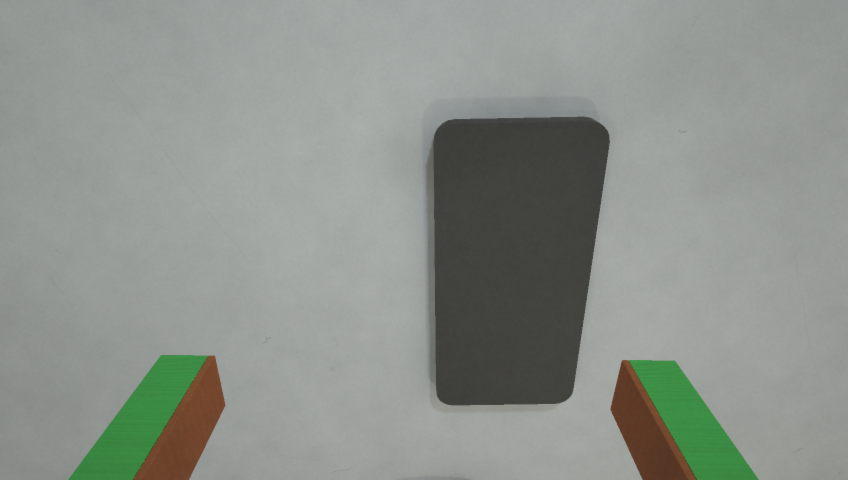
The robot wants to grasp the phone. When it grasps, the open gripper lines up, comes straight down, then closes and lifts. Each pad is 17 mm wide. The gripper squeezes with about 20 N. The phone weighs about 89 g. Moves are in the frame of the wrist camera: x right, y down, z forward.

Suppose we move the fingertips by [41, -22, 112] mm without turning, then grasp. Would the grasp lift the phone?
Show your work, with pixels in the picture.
Open fingertips: [396, 271] and [611, 274]
Their height above the table: 4 mm
Way in: clear.
The fingers overlap it by 5 mm from their tips.
Width at the pads: 75 mm
Once gripped, the pads press on it head-on.
Weight: about 89 g
Center of mass: [510, 278], 3 mm horizontally from the middle of where it's gripped
The pads can hold that.
Answer: Yes.
